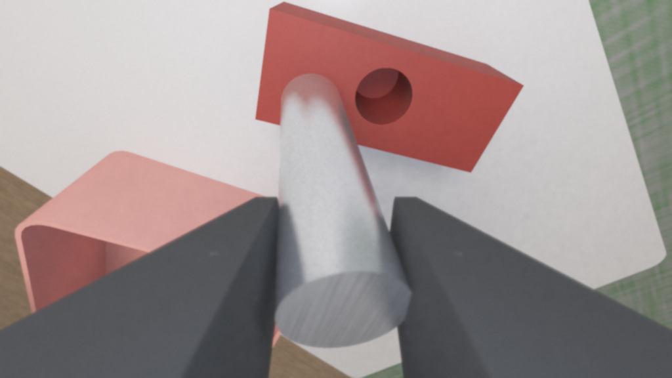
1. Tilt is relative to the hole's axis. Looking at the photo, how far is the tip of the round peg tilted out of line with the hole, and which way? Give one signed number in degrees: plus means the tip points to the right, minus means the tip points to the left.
-6.8°
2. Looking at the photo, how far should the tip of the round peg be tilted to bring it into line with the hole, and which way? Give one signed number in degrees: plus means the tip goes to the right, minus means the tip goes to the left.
6.8°
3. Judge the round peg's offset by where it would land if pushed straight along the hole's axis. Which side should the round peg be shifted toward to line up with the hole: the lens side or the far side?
the far side
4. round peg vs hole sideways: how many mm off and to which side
32.3 mm, left
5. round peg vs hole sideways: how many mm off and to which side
32.3 mm, left
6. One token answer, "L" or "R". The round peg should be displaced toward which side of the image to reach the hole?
R
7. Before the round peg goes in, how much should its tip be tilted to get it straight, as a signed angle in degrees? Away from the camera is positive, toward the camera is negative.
+4.6°
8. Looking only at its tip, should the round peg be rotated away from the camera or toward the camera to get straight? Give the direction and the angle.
Away from the camera, 4.6°
